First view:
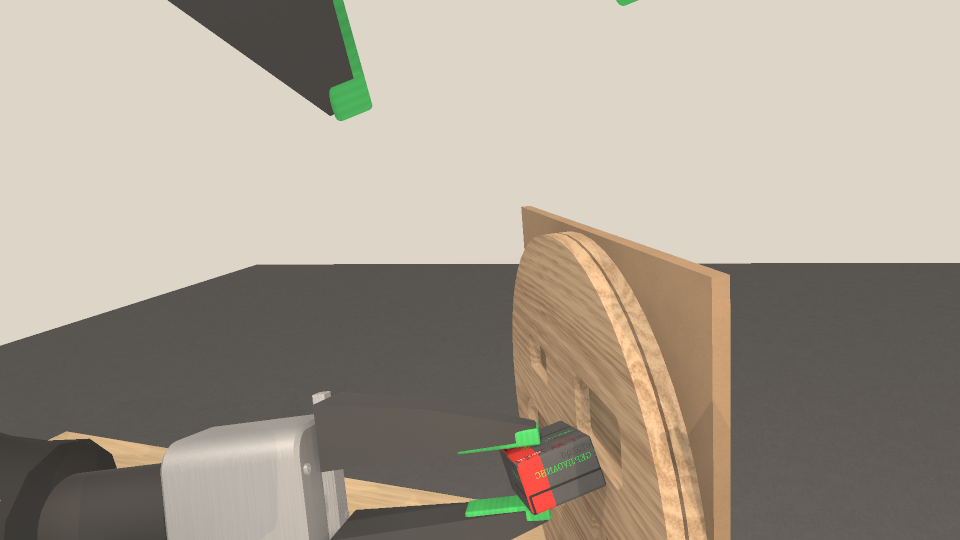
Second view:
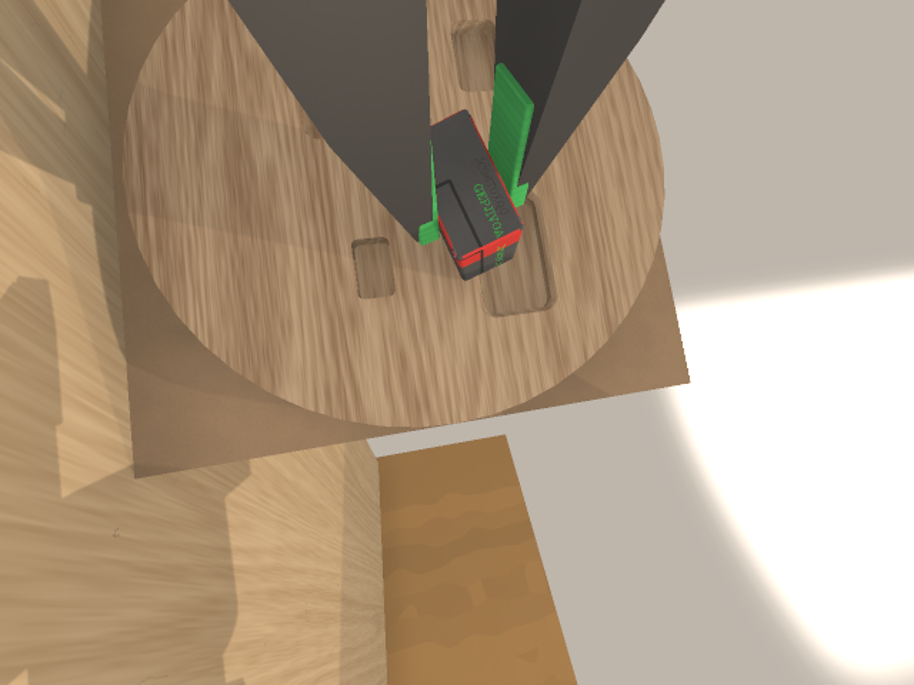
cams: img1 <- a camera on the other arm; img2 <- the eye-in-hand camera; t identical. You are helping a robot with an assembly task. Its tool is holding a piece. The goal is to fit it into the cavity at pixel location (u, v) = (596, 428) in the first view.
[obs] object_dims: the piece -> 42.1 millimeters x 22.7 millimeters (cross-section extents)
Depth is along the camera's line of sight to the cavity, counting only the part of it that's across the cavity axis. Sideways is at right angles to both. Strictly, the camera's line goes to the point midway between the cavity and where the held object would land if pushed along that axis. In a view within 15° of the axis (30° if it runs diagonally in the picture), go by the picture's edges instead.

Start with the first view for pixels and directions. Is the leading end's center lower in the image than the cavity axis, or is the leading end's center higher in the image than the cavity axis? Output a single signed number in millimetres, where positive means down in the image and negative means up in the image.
8.1
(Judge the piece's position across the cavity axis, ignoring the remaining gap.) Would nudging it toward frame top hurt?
No
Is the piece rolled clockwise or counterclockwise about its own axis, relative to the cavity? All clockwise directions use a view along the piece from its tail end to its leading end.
Counterclockwise
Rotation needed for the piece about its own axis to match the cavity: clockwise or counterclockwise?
Clockwise
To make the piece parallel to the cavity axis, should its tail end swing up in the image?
Yes
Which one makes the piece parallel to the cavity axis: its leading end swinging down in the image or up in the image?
Down
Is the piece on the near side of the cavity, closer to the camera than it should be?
No
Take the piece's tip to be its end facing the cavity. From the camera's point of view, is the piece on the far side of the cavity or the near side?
The far side
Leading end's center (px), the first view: x=582, y=450
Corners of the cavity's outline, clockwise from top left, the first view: x=575, y=376, x=617, y=421, x=620, y=489, x=578, y=433
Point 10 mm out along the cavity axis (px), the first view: x=574, y=432
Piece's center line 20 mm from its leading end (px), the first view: x=542, y=466
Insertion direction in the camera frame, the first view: [0.98, -0.12, 0.16]
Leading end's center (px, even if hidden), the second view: x=467, y=223
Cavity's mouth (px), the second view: x=510, y=252
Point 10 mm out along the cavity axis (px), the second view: x=517, y=242
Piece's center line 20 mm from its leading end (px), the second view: x=464, y=202
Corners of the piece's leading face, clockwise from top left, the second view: x=422, y=191, x=469, y=167, x=512, y=257, x=464, y=280
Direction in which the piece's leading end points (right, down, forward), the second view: [0.07, 0.02, 1.00]
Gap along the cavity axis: 2.2 mm
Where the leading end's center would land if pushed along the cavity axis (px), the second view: x=466, y=226
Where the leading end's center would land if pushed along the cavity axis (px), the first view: x=587, y=449
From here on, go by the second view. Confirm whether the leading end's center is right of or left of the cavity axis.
Left
